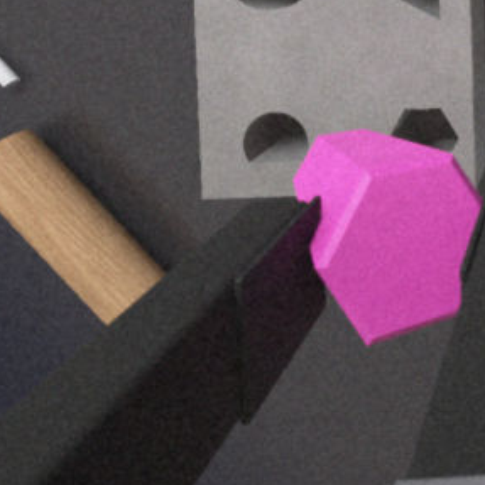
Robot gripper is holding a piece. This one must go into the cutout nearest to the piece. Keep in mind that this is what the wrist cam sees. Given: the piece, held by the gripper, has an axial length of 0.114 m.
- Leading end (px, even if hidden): (341, 170)
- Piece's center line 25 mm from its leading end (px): (349, 179)
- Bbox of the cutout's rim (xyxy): [389, 108, 457, 170]
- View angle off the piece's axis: 8 degrees
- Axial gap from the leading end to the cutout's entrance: 34 mm
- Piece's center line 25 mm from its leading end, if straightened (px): (303, 212)
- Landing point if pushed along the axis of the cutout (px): (378, 130)

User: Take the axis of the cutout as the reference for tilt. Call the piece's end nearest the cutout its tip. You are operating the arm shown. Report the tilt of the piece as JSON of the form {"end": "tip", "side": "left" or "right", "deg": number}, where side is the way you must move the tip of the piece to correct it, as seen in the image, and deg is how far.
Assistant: {"end": "tip", "side": "right", "deg": 28}

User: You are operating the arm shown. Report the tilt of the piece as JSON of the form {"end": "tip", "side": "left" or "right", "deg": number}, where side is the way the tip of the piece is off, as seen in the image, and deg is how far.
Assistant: {"end": "tip", "side": "left", "deg": 28}

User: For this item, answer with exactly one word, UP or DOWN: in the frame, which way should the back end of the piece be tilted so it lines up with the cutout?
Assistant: DOWN

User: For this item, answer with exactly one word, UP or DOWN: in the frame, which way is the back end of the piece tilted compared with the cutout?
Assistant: UP

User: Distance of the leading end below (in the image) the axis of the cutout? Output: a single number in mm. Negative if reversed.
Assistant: -4

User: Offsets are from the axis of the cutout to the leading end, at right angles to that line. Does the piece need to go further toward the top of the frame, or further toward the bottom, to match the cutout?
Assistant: Further toward the bottom
